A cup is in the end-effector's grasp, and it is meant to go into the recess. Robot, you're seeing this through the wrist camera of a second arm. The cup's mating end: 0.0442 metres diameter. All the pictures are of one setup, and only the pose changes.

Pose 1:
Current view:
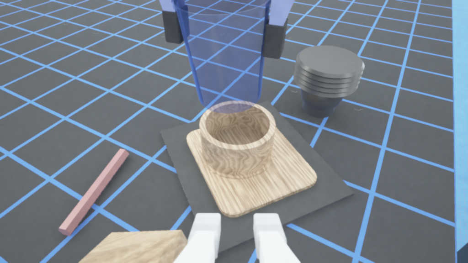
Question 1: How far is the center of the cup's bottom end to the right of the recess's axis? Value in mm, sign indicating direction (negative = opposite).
-6

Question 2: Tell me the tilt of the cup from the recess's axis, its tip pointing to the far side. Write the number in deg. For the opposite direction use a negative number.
2.2

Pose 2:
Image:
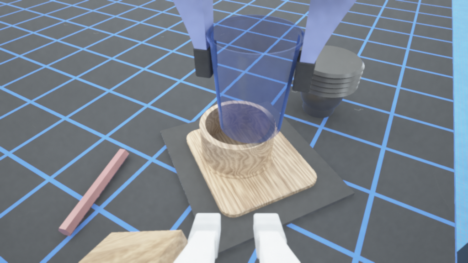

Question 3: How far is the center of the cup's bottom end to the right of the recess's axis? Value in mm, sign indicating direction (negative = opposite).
9

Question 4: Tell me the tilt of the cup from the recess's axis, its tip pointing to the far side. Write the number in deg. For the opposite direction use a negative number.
-0.2

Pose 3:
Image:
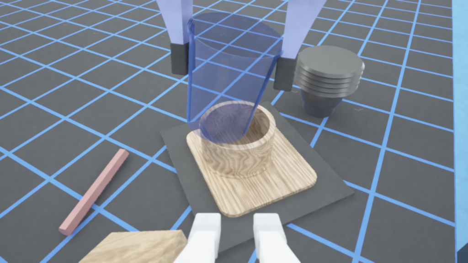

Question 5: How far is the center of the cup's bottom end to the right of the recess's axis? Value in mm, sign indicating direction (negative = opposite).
-14

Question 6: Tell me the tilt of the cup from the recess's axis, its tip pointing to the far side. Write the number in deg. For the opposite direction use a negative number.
1.4

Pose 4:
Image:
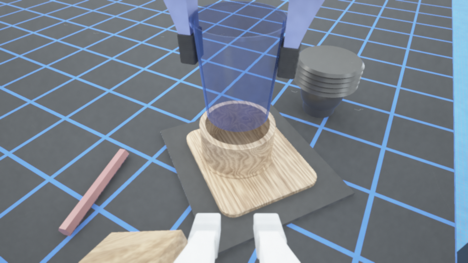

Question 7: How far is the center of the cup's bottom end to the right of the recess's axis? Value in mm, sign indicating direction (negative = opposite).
0

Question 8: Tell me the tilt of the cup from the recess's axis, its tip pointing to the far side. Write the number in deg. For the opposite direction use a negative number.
0.0

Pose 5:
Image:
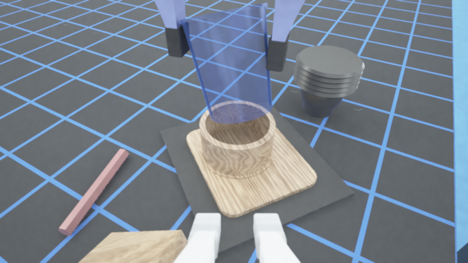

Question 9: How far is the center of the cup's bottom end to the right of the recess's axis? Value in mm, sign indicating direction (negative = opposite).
2

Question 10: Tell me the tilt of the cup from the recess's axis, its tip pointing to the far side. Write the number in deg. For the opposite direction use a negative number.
-18.8
